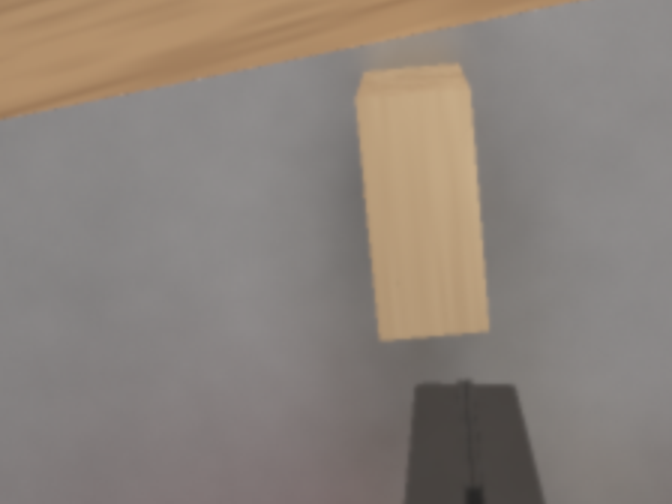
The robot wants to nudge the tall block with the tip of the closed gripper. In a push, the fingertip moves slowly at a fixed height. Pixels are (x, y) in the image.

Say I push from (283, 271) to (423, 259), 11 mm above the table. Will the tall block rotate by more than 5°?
Yes
